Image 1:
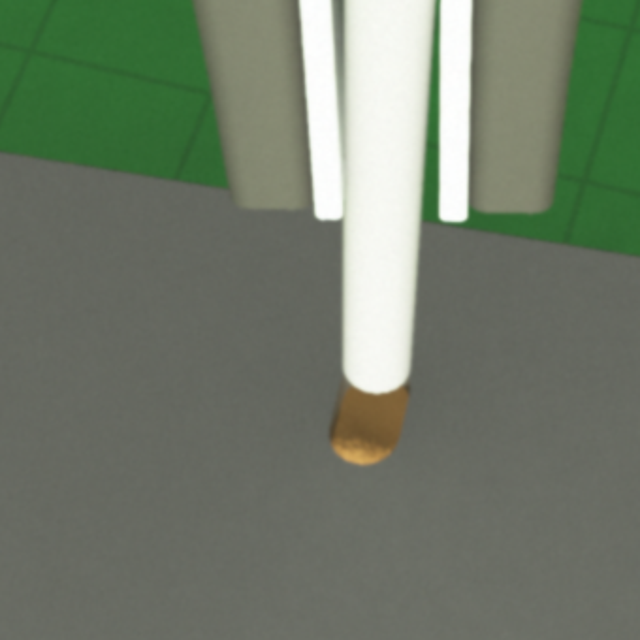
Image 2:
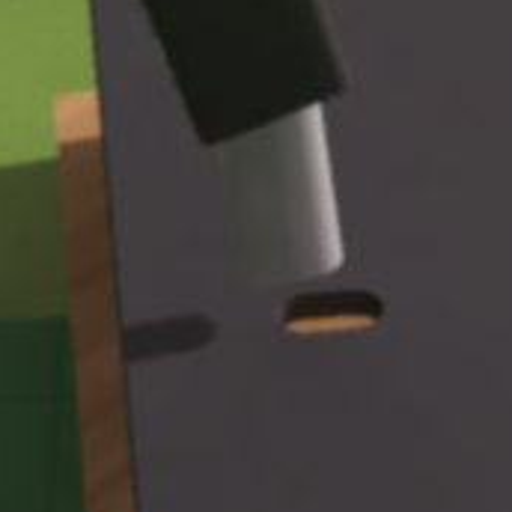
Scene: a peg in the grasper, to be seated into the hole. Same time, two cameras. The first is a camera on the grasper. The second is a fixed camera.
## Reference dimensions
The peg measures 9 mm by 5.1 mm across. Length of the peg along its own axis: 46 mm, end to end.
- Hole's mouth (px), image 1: (369, 409)
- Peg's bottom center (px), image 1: (377, 342)
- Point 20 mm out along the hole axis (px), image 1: (357, 263)
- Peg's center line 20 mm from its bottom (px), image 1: (384, 162)
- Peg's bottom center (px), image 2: (290, 265)
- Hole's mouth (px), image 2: (329, 310)
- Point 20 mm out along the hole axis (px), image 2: (318, 120)
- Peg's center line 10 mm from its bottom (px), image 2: (275, 168)
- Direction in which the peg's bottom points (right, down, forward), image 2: [0.10, 0.83, 0.54]
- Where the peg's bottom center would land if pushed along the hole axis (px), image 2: (293, 312)
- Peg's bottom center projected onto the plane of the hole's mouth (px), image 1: (379, 375)

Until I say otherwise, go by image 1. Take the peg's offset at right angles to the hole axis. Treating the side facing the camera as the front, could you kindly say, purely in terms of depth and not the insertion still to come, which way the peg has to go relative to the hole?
Toward the front

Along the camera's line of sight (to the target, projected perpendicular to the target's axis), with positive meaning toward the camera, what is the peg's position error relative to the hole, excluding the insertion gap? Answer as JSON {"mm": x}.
{"mm": -3}

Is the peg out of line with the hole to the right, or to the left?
right

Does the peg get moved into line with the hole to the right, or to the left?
left

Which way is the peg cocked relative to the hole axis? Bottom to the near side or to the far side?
Near side

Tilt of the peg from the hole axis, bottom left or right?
Left

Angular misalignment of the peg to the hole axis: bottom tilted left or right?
Left

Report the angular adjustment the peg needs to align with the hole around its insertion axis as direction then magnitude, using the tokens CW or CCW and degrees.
CW 9.9

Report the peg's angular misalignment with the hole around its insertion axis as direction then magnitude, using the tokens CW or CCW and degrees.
CCW 9.9
